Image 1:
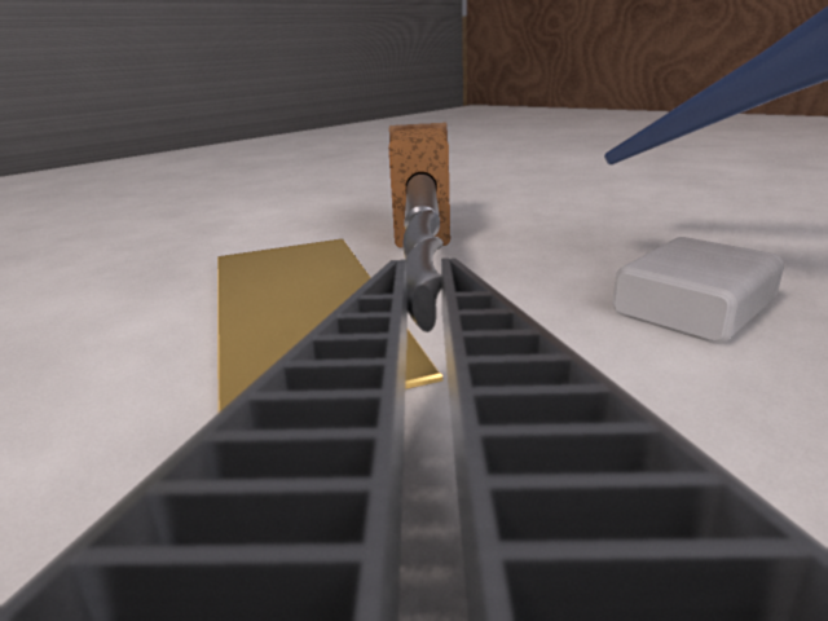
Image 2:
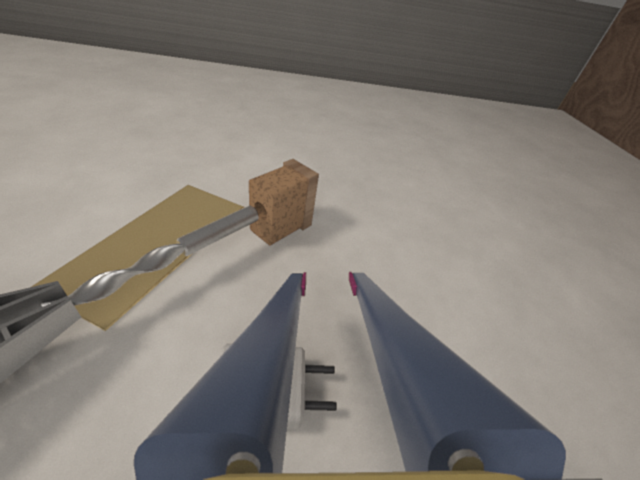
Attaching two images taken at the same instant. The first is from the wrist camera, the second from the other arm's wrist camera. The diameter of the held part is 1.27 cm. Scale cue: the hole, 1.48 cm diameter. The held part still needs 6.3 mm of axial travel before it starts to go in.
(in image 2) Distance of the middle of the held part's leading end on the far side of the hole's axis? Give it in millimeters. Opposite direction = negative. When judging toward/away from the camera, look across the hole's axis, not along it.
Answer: -1
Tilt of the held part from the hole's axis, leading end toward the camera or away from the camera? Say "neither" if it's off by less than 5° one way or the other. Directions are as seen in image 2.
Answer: neither
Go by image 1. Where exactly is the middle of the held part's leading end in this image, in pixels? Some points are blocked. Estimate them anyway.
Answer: x=421, y=188
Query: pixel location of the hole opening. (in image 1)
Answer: x=421, y=187
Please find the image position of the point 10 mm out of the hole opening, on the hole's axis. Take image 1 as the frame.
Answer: x=421, y=192
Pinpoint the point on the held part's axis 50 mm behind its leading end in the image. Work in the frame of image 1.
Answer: x=422, y=218
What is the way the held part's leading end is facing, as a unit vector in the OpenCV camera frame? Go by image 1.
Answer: [0.02, -0.42, 0.91]
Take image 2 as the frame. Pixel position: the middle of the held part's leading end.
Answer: x=254, y=212
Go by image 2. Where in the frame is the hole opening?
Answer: x=260, y=210
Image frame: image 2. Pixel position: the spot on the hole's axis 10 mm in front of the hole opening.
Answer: x=250, y=216
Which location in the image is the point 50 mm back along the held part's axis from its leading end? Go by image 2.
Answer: x=192, y=242
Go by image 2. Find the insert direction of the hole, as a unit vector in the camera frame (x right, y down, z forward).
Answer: [0.67, -0.43, 0.61]
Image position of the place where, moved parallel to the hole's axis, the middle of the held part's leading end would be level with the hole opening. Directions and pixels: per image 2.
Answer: x=260, y=209
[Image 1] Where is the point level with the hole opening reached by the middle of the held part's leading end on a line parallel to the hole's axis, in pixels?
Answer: x=421, y=185
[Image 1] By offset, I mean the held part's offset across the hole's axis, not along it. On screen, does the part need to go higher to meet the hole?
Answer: No
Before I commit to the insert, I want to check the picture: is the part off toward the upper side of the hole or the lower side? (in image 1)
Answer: It's off toward the upper side in the picture.
